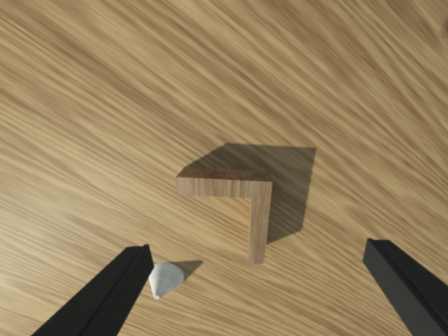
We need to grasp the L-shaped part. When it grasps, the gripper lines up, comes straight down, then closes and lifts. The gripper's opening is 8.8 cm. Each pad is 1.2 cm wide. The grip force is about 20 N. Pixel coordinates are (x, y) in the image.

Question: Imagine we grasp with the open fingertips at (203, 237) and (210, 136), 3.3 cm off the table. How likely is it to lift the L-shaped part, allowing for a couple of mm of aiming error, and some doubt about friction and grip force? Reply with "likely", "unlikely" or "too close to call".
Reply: unlikely
